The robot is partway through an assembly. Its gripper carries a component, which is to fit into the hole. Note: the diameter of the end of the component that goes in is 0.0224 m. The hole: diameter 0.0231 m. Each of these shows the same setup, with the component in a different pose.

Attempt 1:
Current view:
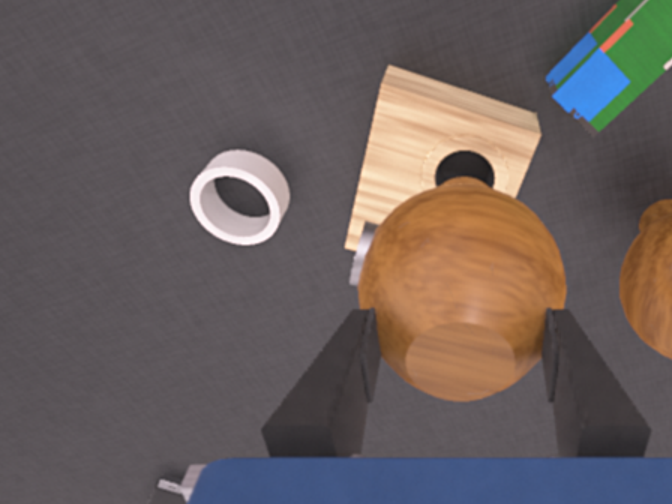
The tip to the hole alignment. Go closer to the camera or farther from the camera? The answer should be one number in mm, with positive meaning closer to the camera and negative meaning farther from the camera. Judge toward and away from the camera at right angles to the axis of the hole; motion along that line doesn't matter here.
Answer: 0
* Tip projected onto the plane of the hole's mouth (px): (464, 178)

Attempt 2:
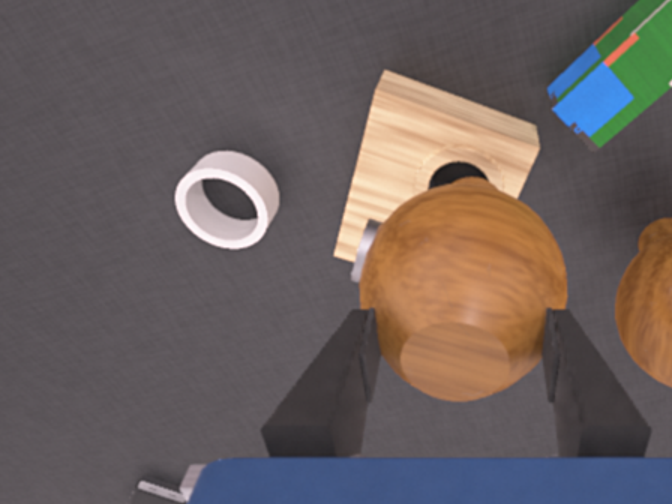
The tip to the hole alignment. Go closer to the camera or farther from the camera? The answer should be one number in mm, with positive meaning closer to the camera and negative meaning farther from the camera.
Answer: 0
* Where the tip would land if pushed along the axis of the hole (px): (473, 190)

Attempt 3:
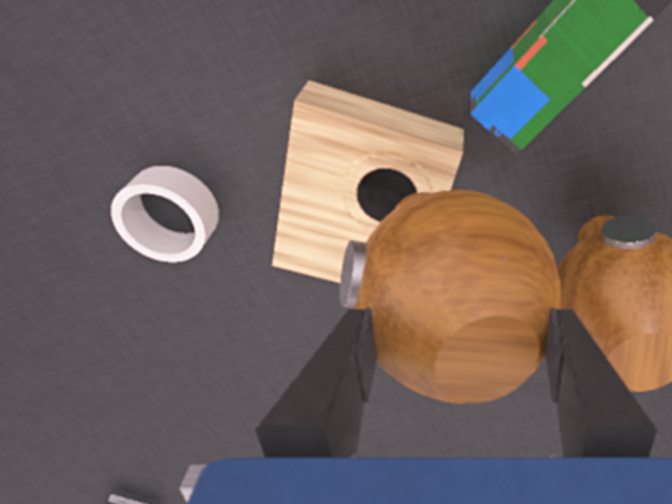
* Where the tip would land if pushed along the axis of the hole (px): (424, 200)

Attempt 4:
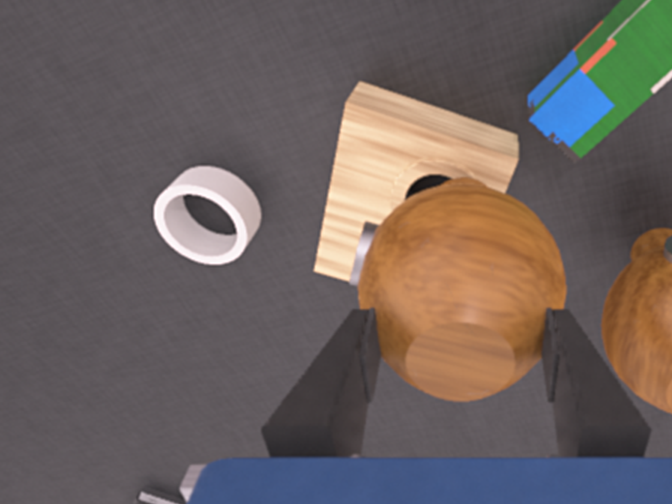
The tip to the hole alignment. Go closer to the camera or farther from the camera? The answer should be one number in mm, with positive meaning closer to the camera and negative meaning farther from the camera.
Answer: -2
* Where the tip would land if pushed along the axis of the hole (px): (464, 203)

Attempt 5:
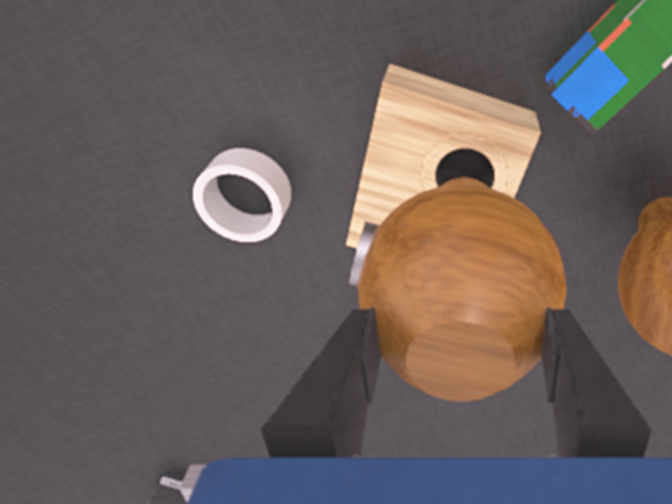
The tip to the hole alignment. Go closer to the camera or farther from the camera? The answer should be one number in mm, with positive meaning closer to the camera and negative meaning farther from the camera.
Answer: 0
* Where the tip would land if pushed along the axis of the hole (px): (464, 176)

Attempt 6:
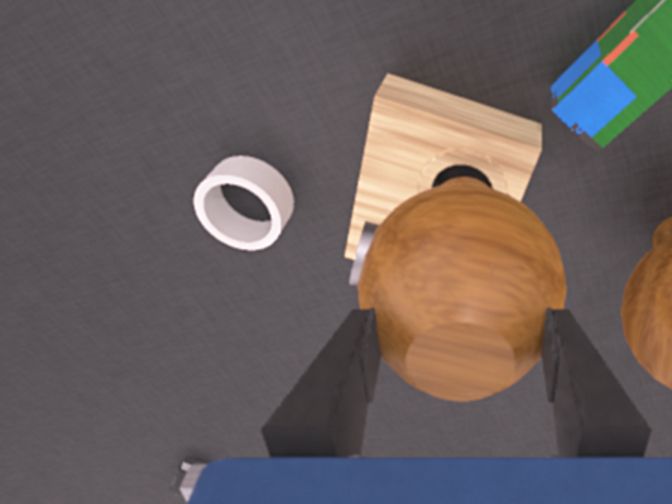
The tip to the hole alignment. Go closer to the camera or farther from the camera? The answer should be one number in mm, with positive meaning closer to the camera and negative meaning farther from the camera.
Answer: -2
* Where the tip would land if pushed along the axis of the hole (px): (467, 190)

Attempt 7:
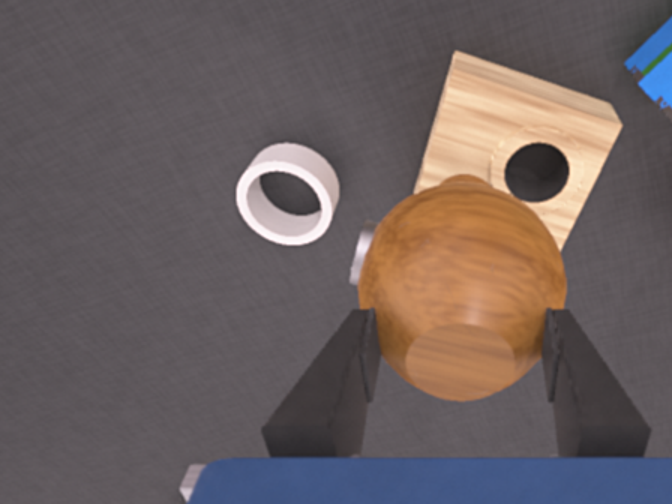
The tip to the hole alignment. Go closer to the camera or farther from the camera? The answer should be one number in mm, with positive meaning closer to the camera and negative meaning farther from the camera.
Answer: 5
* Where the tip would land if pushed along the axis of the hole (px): (464, 193)

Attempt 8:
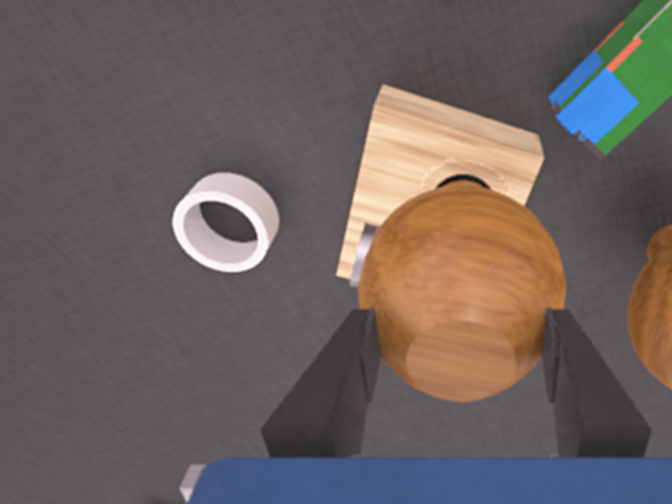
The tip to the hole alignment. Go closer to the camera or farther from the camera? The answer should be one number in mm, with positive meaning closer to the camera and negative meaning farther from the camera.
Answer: 0
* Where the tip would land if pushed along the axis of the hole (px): (463, 203)
